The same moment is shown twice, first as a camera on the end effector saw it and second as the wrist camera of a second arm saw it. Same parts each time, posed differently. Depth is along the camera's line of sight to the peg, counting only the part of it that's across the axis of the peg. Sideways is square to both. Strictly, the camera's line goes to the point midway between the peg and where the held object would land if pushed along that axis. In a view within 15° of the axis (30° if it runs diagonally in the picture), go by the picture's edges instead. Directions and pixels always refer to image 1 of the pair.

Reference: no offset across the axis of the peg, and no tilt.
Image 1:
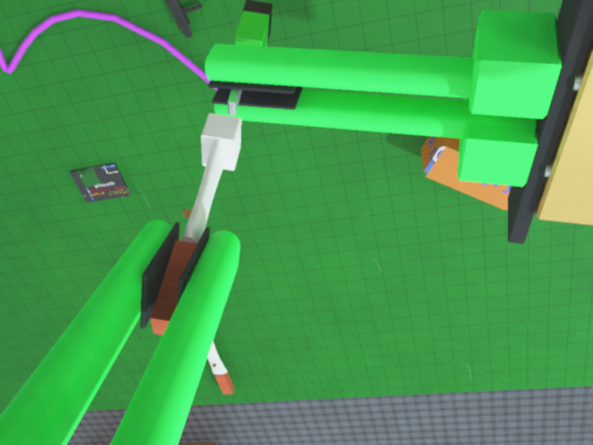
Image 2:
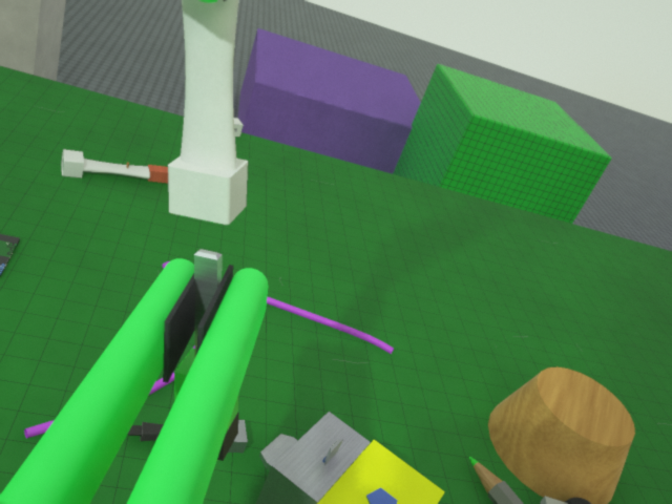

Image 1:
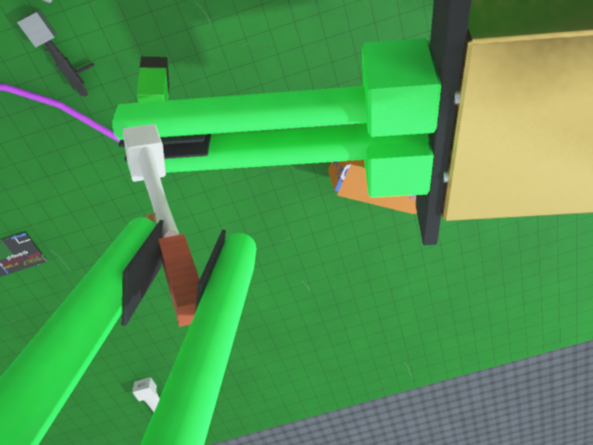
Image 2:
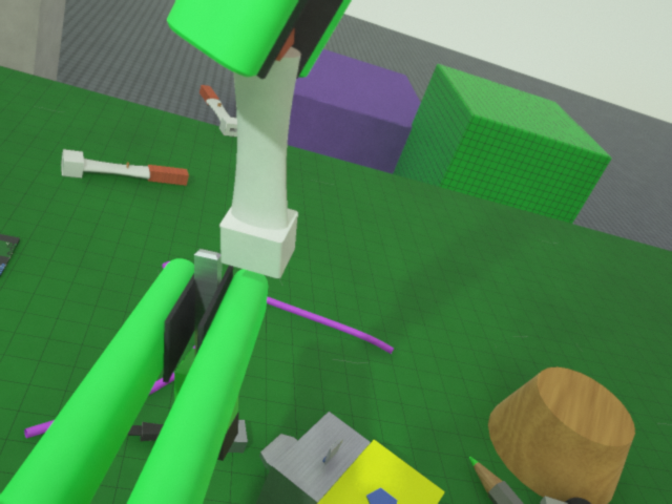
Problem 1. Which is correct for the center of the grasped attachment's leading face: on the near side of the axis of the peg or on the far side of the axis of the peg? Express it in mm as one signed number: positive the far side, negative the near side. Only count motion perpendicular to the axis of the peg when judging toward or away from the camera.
-11.4
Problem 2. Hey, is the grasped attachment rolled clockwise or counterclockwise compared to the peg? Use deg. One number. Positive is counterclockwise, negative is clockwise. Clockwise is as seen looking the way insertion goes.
0
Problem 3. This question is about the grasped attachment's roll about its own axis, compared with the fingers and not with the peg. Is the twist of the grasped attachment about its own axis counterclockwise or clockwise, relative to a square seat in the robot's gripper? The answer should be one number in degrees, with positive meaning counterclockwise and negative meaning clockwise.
2
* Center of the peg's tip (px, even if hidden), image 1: (145, 165)

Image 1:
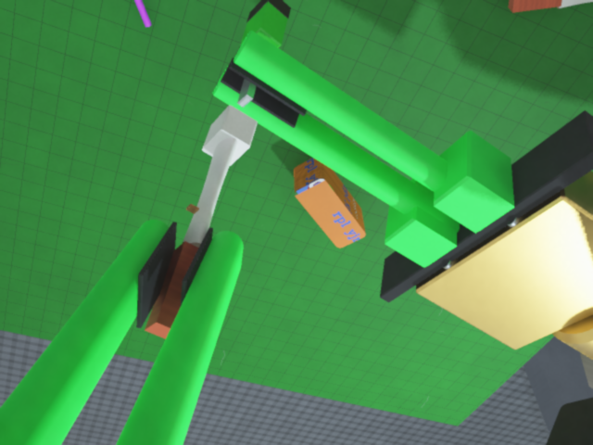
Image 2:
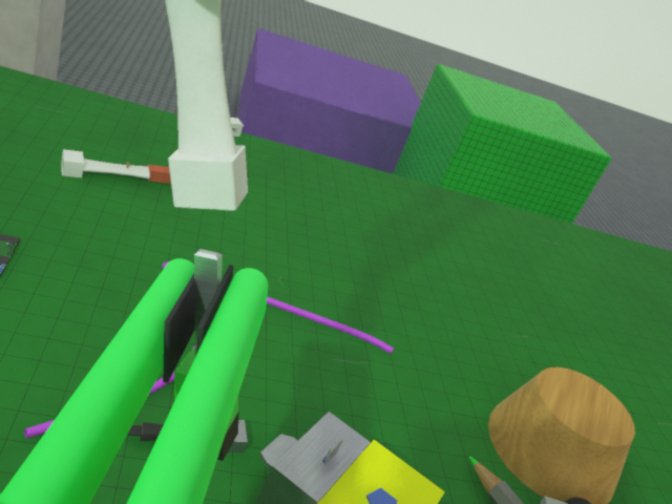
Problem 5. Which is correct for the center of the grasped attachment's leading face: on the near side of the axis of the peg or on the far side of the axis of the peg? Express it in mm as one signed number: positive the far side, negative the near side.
-0.8
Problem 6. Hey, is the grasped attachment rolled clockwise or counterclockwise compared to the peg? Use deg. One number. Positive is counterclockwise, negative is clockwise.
6
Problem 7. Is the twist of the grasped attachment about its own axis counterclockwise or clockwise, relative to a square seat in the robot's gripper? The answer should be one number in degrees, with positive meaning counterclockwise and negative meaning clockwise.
-30
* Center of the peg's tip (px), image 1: (244, 102)

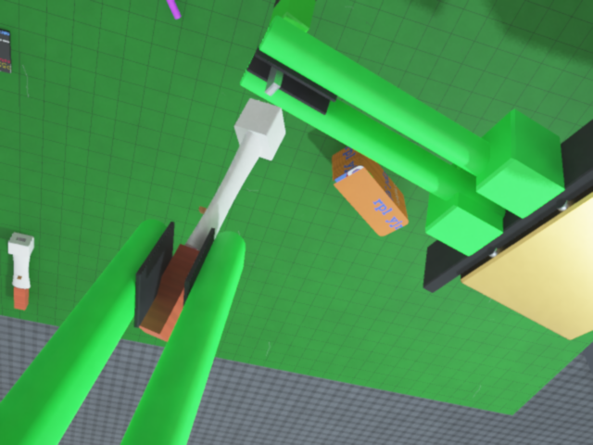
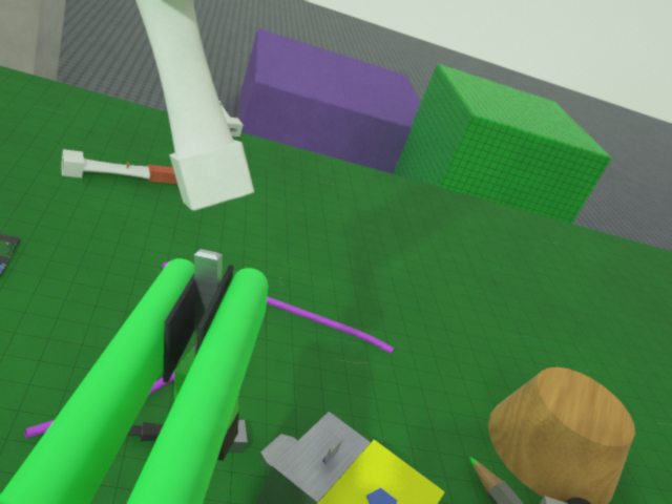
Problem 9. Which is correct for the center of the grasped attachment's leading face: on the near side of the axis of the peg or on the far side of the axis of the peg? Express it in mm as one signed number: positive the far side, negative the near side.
-2.1
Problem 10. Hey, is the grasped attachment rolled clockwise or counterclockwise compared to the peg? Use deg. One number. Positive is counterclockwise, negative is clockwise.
38
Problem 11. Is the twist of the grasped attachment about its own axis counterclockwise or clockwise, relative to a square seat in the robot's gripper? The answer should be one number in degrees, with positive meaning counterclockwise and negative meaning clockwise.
9
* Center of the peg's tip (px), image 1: (271, 90)

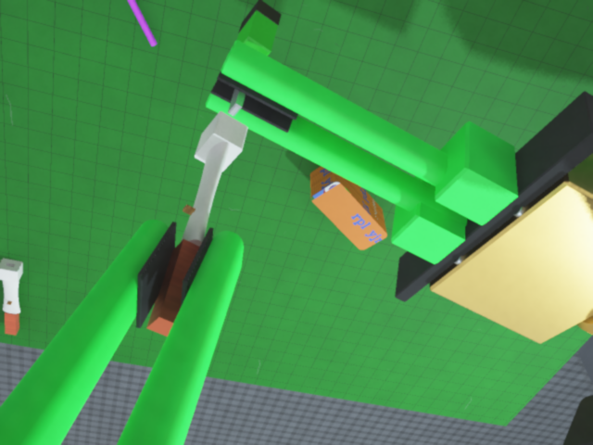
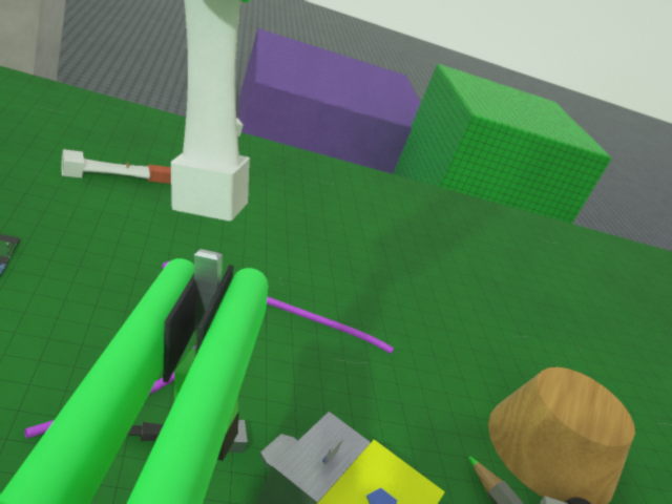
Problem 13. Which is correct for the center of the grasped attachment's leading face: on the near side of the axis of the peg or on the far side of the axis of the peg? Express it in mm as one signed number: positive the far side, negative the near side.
-0.4
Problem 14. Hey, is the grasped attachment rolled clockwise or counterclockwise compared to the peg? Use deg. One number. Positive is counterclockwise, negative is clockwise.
1
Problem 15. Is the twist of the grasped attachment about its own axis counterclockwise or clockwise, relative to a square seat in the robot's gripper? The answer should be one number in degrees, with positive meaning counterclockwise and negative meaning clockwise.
-29
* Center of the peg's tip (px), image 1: (234, 111)

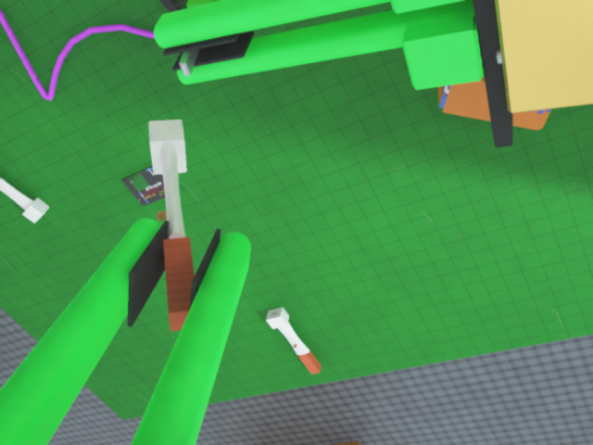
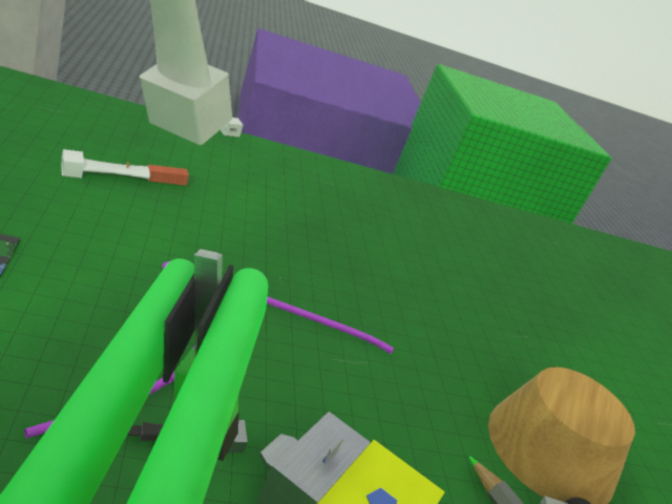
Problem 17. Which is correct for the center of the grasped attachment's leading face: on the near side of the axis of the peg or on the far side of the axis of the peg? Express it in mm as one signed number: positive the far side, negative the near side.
3.3
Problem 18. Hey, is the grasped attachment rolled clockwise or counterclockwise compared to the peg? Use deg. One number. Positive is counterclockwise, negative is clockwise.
-15
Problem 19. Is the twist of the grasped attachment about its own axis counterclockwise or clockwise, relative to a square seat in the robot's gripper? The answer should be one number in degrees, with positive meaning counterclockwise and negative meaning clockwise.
1
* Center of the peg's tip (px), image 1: (184, 70)
